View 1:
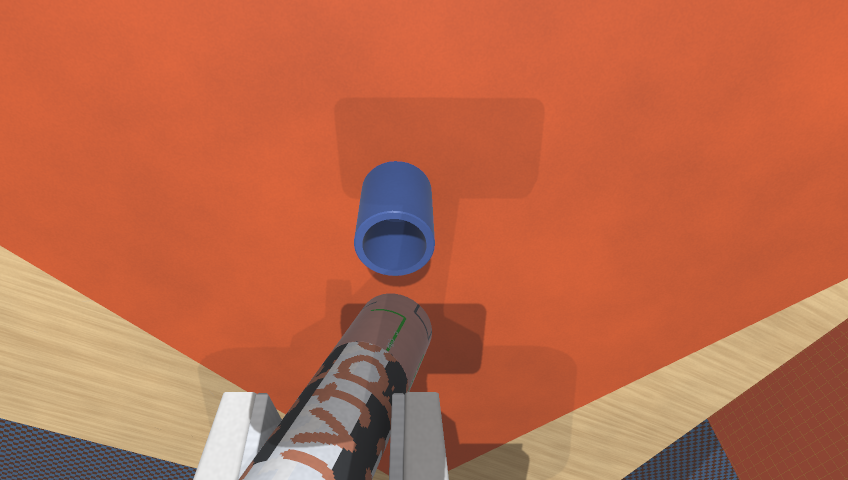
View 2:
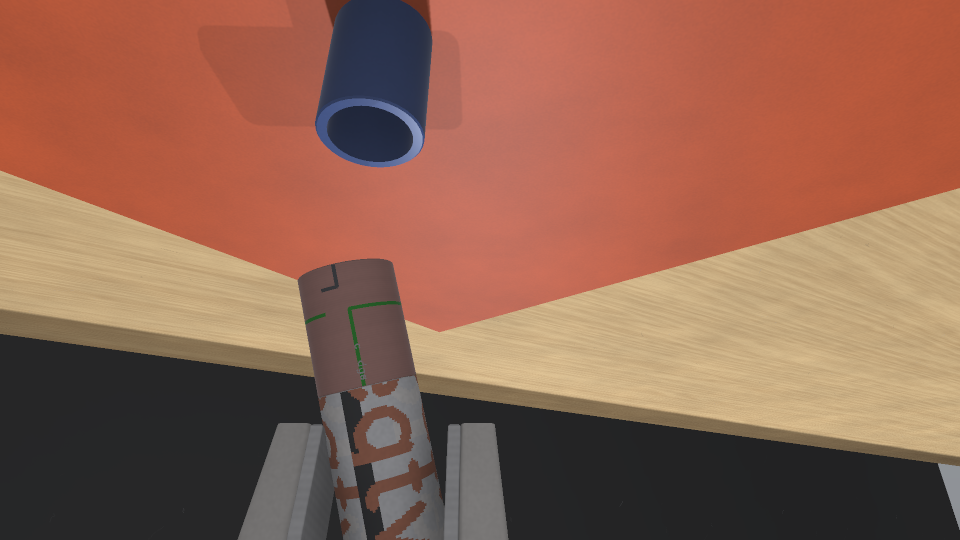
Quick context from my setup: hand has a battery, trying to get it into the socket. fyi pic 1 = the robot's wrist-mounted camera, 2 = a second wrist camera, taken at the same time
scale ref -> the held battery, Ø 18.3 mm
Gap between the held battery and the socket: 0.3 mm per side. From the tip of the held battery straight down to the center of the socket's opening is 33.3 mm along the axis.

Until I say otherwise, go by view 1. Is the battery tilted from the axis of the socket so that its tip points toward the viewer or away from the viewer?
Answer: away

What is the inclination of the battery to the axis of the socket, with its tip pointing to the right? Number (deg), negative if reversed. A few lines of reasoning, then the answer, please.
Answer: Tip at (395, 326)
30 mm back along its center line: (352, 403)
If it were straight, that would be at (392, 435)
The difference has a component of 40.6 px to the left
At about 5.14 px/mm, that's 40.6 / 5.14 = 7.9 mm
Its rear end leans asin(7.9 / 30) = 15° that way, so its tip points to the right
Final answer: 15
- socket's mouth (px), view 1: (394, 245)
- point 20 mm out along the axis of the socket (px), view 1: (392, 290)
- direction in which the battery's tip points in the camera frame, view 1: [0.23, -0.34, 0.91]
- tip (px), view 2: (346, 271)
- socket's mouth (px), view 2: (370, 135)
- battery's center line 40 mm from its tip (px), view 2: (386, 481)
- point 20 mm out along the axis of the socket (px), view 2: (359, 213)
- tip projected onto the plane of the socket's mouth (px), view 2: (365, 135)
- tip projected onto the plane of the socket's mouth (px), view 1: (398, 245)
